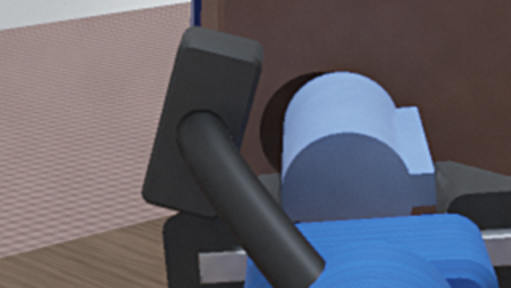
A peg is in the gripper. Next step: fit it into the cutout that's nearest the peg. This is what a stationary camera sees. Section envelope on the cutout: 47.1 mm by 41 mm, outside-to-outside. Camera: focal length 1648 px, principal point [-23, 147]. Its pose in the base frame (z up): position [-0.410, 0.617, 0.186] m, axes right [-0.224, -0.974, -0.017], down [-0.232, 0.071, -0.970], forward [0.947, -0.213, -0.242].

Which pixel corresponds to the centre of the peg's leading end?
[341, 127]

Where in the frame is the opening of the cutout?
[318, 129]

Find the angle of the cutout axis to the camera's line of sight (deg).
17

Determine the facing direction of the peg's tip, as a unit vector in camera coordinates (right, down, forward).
[0.19, -0.26, 0.95]

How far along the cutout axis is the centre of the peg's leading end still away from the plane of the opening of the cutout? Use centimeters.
0.84 cm

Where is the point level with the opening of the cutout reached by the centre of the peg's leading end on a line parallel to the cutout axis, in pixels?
[336, 121]

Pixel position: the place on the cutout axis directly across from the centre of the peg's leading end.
[323, 135]

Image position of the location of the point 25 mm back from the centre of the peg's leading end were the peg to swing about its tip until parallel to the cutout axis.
[357, 144]

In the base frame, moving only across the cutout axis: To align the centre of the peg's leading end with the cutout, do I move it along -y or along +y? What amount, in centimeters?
0.57 cm +y

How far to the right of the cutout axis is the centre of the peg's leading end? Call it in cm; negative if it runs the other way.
0.59

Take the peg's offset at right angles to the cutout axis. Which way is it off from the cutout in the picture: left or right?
Right

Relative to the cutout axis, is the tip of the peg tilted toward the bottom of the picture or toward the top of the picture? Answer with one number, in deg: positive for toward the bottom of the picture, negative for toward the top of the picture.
-1

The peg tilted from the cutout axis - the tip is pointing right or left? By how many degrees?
10° right

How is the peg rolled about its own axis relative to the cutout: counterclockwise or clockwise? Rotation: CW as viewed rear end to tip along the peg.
Counterclockwise

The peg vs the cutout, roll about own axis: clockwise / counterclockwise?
Counterclockwise

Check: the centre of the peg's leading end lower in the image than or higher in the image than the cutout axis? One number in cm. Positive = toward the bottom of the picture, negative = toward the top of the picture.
-0.28

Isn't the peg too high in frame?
Yes

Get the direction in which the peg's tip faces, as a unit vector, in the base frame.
[0.92, -0.40, 0.02]

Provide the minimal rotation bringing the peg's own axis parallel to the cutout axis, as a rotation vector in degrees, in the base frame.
[0, 1, 10]
